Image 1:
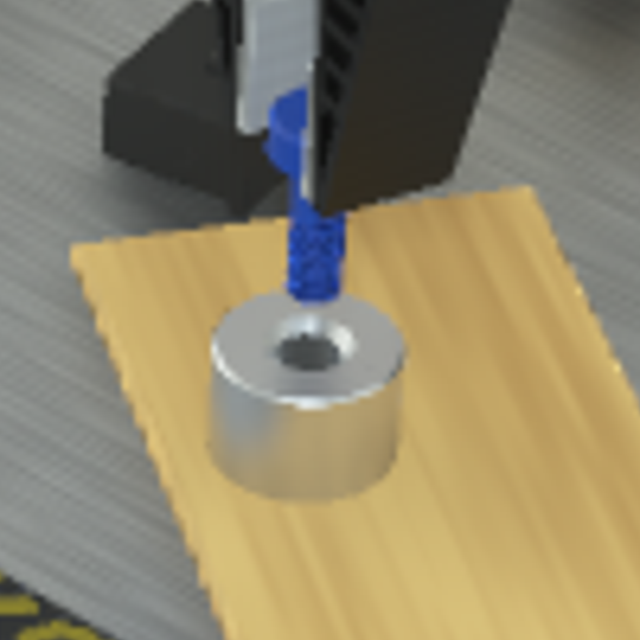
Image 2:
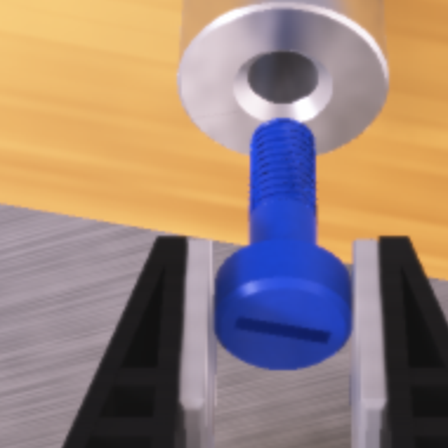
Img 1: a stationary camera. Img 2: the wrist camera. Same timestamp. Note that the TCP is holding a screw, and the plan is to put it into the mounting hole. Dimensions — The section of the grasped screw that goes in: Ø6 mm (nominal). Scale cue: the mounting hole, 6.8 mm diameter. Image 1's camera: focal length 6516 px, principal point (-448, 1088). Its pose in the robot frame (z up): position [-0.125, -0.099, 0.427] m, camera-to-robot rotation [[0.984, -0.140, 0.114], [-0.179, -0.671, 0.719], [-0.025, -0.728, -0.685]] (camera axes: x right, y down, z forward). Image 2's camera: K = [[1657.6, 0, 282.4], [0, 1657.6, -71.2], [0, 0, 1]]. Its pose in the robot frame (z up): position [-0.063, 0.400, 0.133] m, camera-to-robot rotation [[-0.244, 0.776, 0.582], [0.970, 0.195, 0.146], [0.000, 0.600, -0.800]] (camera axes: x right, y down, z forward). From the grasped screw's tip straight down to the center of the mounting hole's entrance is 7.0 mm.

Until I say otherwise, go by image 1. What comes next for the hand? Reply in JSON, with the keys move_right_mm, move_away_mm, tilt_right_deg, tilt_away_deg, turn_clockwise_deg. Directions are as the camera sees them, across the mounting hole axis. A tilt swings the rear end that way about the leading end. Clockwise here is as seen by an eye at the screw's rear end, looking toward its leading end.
{"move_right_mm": -0.1, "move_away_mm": 0.0, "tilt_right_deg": 0, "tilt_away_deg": 0, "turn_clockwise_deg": 0}
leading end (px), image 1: (313, 288)
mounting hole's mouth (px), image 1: (308, 343)
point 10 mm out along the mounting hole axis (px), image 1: (314, 265)
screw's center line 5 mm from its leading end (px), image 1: (316, 249)
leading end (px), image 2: (282, 139)
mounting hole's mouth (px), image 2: (283, 87)
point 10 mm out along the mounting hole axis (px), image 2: (283, 162)
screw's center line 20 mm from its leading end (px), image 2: (282, 311)
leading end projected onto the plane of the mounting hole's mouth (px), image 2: (282, 87)
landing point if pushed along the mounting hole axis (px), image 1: (309, 343)
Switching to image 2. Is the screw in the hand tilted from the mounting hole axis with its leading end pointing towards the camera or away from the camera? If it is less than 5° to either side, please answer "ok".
ok
